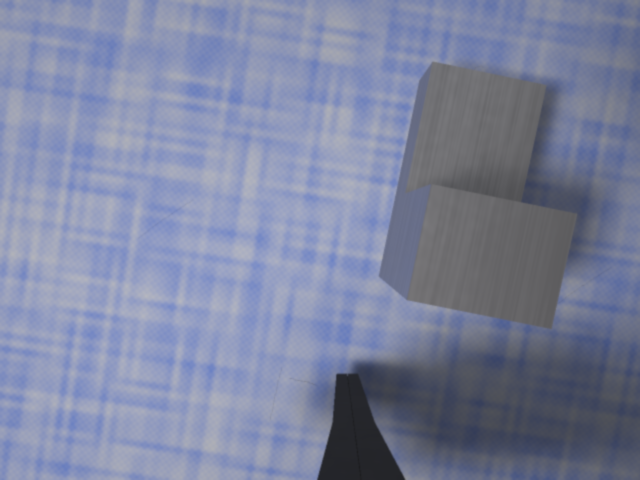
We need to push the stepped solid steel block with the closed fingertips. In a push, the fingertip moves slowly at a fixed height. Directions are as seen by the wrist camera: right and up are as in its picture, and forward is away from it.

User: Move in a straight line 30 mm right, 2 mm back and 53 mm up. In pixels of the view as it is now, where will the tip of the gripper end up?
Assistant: (428, 245)

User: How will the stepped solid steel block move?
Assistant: It slides along with almost no turn.

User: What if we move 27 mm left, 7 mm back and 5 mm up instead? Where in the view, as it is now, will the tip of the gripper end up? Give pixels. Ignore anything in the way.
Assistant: (270, 381)

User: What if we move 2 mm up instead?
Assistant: (346, 383)
